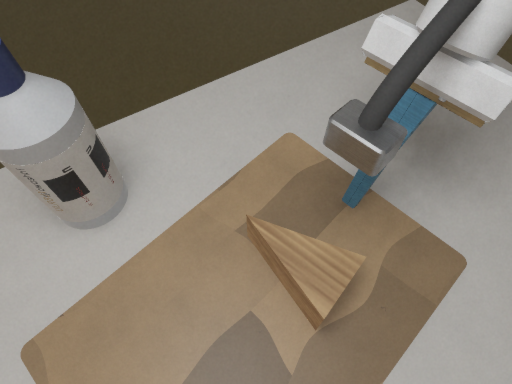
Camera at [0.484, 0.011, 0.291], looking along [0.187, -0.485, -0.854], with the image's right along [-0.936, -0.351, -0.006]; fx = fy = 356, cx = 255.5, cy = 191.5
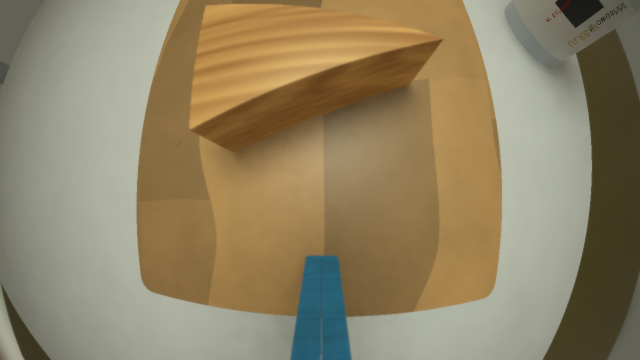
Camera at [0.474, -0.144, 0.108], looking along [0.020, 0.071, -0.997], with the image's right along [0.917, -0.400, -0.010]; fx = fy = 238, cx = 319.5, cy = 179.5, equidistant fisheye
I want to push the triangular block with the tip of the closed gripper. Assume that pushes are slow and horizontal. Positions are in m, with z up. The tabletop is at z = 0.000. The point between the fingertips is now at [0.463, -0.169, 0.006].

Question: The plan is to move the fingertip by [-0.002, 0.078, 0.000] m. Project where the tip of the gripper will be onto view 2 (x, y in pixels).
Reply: [252, 103]

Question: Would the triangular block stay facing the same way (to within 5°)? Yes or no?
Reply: No
